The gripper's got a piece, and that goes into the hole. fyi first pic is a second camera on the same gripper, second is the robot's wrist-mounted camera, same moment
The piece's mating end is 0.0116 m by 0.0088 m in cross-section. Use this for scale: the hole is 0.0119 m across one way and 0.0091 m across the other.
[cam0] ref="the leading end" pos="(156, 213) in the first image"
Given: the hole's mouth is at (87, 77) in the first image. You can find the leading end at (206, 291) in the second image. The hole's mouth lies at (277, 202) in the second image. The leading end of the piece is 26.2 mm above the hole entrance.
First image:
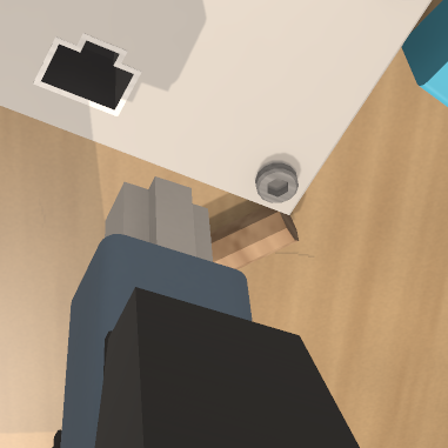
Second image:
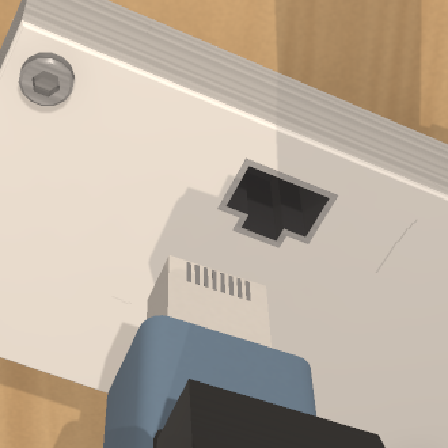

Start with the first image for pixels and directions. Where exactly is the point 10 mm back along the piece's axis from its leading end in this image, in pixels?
(158, 263)

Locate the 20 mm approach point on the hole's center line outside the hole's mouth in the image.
(81, 154)

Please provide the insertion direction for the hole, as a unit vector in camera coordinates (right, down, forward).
[-0.05, -0.52, 0.85]

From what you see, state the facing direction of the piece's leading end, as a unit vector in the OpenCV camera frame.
[-0.05, -0.52, 0.85]

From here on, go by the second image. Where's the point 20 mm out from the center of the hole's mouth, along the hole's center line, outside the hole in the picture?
(288, 294)

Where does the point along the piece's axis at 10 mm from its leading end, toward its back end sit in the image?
(208, 349)

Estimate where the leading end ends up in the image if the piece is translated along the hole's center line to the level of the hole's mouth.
(203, 169)

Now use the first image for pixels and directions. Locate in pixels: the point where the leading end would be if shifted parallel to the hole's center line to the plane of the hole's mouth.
(153, 107)

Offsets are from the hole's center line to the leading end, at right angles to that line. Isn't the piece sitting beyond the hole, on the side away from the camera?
Yes

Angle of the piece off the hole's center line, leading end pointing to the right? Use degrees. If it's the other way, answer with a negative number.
0

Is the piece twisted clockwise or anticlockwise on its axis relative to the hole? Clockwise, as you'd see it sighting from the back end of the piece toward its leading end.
Anticlockwise

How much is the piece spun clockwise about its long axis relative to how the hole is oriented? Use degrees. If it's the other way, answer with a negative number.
-3

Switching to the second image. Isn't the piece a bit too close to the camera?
Yes

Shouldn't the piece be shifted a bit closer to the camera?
No
